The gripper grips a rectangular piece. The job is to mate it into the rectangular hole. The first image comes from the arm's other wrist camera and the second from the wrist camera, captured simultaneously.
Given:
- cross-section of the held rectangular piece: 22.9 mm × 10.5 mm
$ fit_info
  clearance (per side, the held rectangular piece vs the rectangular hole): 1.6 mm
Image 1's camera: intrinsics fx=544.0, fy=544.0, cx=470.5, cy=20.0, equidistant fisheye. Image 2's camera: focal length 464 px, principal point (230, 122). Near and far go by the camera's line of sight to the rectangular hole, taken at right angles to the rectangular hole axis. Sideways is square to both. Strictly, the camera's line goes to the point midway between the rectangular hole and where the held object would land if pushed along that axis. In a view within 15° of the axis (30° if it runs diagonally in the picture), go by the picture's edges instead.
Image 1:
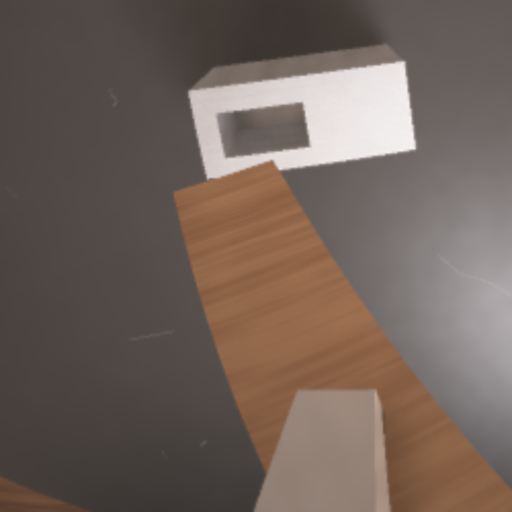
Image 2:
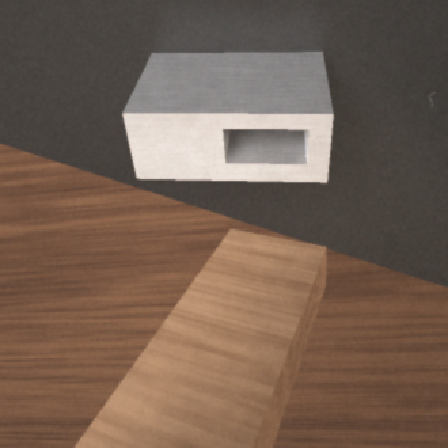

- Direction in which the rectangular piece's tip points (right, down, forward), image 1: [-0.56, -0.26, 0.78]
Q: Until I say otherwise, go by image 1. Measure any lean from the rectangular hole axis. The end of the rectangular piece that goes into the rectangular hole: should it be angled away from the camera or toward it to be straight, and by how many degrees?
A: Away from the camera, 3°
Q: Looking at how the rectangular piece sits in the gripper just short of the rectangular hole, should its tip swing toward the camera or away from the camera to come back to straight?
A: Its tip should swing 3° away from the camera.
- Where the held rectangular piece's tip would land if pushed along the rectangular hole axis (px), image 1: (251, 137)
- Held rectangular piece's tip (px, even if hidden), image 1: (229, 194)
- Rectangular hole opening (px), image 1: (263, 130)
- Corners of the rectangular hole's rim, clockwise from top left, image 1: (215, 113), (303, 101), (310, 147), (224, 158)
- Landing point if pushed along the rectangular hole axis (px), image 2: (278, 143)
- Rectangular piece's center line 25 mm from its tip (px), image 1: (259, 266)
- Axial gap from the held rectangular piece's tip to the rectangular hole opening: 43 mm
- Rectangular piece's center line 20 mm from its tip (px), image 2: (247, 314)
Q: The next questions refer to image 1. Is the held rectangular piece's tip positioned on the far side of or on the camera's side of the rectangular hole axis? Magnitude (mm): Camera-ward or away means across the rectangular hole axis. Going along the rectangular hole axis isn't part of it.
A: 3 mm to the far side
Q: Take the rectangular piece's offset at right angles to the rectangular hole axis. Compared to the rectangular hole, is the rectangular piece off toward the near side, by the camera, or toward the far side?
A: Toward the far side, 3 mm.
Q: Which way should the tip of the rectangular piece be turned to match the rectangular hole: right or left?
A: Right
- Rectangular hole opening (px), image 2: (265, 146)
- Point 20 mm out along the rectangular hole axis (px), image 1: (256, 152)
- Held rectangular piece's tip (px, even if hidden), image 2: (278, 255)
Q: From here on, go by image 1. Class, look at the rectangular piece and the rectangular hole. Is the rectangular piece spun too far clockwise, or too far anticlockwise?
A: anticlockwise
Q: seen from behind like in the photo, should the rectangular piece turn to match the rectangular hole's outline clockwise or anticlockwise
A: clockwise
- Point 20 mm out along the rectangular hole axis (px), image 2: (263, 191)
